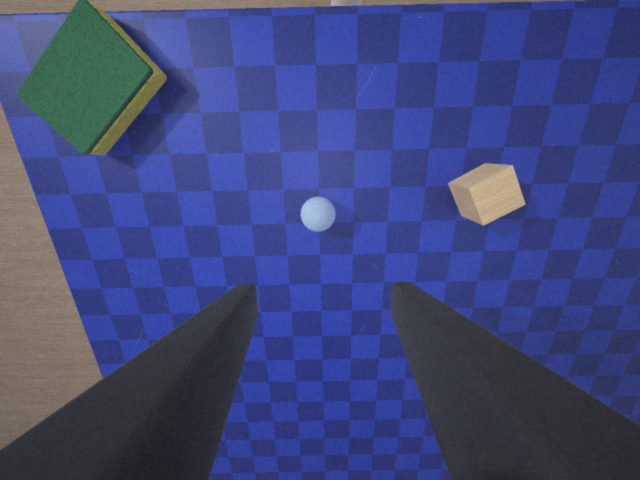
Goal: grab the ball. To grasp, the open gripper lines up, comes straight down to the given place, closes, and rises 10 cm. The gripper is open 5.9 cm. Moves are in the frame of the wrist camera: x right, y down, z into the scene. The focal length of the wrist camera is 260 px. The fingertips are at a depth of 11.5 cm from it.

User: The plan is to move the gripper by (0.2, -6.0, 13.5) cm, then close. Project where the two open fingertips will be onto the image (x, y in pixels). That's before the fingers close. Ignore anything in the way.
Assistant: (293, 205) and (354, 204)

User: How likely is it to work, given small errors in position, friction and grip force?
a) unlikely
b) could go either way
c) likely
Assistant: a

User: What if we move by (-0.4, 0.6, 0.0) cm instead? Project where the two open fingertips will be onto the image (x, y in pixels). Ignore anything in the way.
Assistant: (247, 312) and (381, 310)

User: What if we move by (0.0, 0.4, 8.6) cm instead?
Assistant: (284, 279) and (360, 278)
